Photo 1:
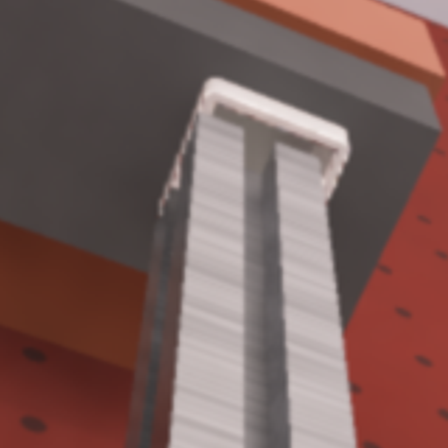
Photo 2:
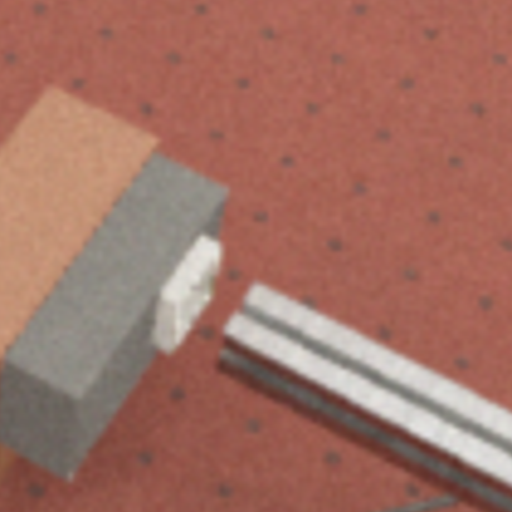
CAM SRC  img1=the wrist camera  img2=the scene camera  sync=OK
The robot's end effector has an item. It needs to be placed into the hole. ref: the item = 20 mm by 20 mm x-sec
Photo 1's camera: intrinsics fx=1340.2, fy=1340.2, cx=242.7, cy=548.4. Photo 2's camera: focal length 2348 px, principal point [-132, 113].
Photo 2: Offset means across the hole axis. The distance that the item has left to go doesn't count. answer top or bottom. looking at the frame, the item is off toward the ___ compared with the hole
bottom
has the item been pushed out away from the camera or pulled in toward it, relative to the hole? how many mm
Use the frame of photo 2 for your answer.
pulled in toward the camera, 5.0 mm
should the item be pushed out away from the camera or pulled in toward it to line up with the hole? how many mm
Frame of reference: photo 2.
pushed out away from the camera, 5.0 mm
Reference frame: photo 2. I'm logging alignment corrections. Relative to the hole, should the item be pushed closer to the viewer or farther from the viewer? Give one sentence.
It should be pushed farther from the viewer.
